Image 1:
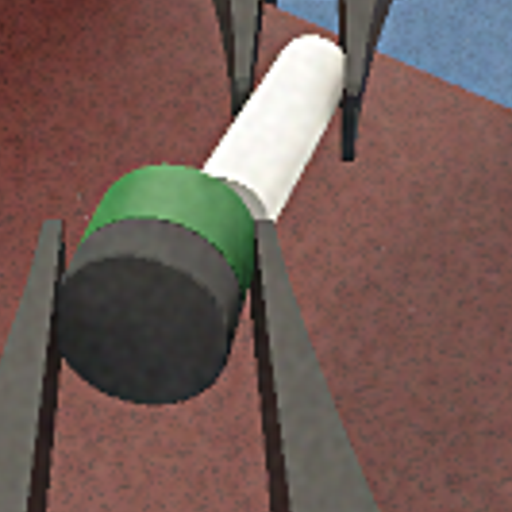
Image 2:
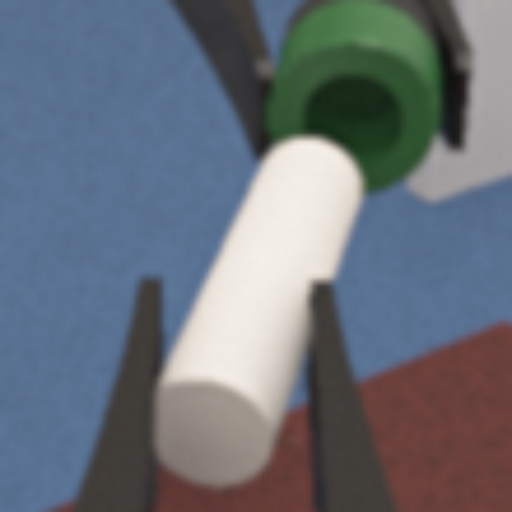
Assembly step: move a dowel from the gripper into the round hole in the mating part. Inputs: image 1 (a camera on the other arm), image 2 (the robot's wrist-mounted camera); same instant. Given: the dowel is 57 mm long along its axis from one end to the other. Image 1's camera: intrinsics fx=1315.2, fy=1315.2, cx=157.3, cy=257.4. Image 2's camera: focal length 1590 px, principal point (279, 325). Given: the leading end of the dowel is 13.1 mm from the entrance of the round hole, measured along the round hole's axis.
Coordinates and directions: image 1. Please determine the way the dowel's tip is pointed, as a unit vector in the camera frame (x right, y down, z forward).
[-0.33, 0.51, -0.80]
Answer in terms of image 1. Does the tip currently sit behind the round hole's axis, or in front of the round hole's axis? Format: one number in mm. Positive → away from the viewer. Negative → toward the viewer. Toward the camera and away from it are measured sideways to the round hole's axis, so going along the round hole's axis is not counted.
2.3
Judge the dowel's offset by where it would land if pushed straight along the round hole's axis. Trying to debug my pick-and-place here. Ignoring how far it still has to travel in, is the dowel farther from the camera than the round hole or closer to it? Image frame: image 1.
Farther
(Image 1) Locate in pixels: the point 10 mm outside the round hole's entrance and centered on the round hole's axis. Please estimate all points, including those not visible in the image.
(190, 202)
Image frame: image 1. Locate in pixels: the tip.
(225, 217)
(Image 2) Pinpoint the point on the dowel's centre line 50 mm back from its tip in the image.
(222, 397)
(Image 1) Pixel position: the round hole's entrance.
(176, 237)
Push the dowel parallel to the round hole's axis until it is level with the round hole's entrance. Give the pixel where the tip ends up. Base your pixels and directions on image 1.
(209, 263)
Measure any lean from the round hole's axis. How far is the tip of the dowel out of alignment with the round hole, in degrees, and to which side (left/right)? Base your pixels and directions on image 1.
6.8 degrees, left
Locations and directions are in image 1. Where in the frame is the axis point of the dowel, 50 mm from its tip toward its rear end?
(305, 85)
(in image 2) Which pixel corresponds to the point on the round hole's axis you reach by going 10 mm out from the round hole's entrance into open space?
(349, 152)
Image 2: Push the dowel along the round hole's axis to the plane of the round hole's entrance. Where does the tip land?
(316, 142)
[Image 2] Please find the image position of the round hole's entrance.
(352, 120)
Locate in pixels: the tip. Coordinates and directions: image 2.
(310, 186)
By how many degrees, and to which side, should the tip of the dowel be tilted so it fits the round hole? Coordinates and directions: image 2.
6.9° to the left
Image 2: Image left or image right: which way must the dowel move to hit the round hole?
Image right
